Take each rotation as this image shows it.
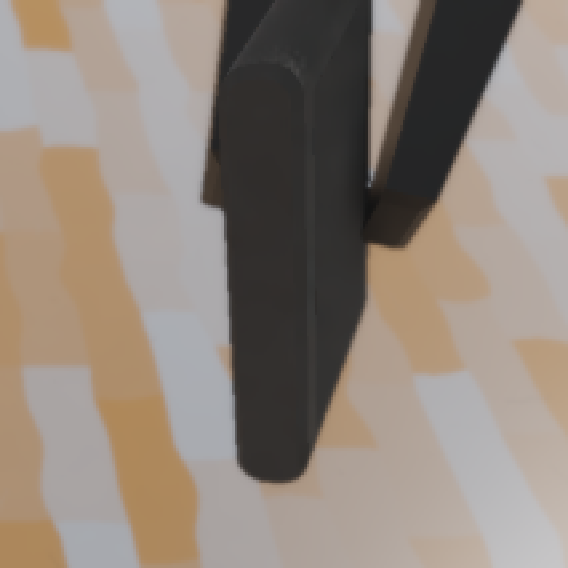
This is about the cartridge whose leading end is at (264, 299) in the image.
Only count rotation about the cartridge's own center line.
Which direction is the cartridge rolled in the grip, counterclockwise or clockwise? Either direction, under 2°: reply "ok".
counterclockwise
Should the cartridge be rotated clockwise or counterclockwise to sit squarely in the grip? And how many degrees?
clockwise, 17°
